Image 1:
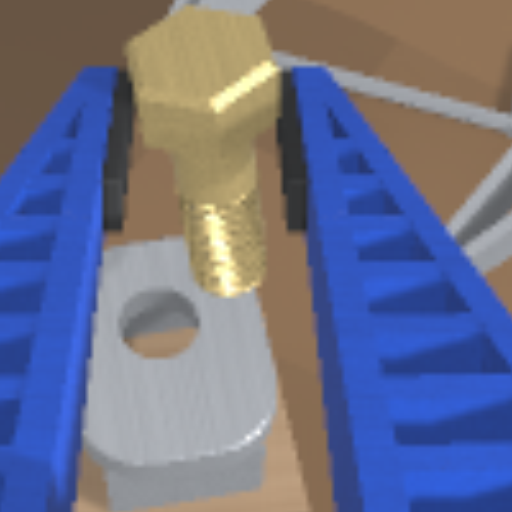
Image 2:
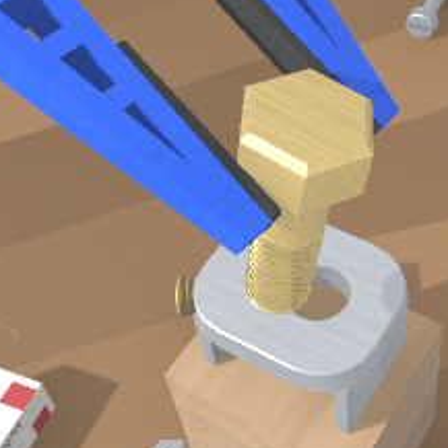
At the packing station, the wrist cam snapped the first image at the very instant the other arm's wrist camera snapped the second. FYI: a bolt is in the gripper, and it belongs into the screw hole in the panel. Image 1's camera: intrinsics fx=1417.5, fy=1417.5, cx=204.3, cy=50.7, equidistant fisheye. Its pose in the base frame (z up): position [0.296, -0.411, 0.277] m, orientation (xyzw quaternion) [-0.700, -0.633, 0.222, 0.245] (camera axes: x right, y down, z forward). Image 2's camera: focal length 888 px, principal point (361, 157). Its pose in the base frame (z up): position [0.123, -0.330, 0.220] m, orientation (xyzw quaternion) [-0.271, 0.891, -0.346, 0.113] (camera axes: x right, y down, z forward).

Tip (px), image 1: (229, 268)
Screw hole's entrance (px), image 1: (158, 323)
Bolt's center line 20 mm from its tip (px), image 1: (217, 181)
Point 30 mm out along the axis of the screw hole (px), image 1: (152, 227)
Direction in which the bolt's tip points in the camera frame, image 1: [0.10, 0.73, 0.67]
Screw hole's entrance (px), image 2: (317, 292)
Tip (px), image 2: (277, 287)
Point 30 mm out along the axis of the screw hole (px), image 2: (309, 195)
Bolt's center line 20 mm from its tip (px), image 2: (289, 221)
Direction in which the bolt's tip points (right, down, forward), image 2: [-0.17, 0.65, 0.74]
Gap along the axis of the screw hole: 15.7 mm
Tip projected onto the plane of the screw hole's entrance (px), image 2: (284, 334)
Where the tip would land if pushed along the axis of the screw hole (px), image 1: (227, 315)
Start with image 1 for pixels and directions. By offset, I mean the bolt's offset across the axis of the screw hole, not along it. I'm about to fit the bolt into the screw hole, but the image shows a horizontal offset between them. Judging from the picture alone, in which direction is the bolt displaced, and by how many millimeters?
Right, 11.3 mm.
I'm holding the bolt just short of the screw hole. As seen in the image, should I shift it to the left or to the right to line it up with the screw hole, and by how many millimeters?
To the left, 11.3 mm
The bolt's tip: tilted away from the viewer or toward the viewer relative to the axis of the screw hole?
Toward
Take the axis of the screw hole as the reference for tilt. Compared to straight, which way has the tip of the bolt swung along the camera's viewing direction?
Toward the camera
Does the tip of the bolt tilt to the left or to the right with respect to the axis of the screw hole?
Right
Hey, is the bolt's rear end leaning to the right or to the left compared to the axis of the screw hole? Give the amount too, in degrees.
Left, 6°
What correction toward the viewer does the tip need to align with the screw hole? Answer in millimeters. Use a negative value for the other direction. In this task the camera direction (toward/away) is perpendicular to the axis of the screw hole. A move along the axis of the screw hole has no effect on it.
1.2
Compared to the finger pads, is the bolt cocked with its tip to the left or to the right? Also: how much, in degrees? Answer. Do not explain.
Right, 6°
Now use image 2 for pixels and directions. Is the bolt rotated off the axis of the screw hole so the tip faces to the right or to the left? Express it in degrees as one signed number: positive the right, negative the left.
-10
